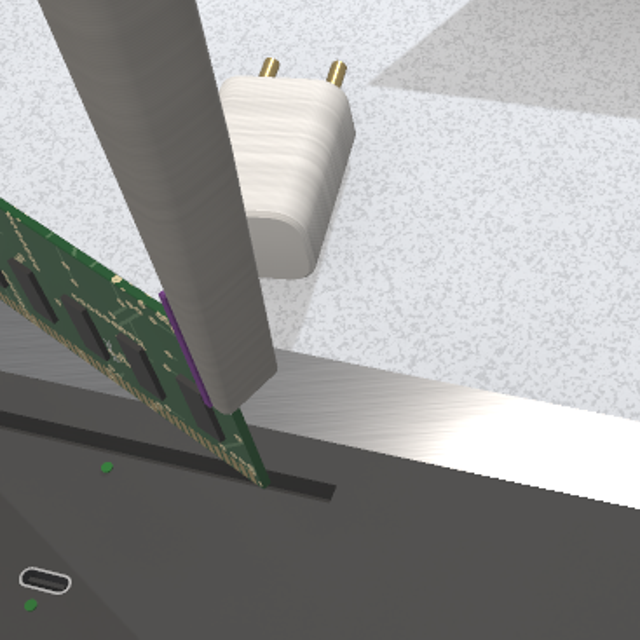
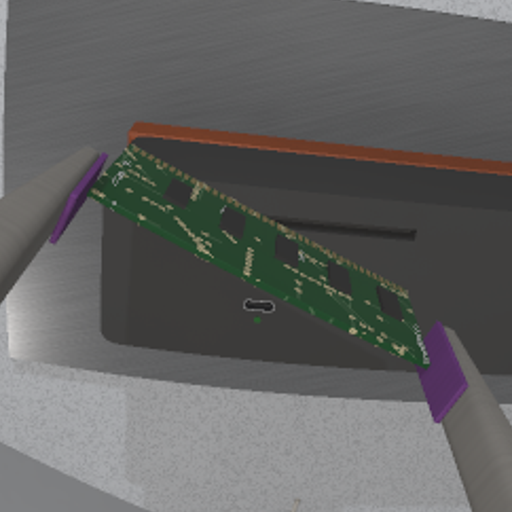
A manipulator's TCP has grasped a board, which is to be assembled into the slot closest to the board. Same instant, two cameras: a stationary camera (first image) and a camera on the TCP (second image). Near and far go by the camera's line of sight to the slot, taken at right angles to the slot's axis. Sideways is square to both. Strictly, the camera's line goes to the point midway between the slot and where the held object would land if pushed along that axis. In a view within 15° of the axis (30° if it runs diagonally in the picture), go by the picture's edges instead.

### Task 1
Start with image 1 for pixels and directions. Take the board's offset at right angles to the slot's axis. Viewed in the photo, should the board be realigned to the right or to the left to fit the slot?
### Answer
Left
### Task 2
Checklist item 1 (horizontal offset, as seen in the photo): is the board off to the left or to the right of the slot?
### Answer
Right
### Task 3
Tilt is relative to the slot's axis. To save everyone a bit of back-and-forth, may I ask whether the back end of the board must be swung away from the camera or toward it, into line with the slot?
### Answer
Toward
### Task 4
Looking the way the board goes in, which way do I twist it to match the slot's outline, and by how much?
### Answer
Counterclockwise, 22°
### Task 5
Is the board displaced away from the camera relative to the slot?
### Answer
Yes
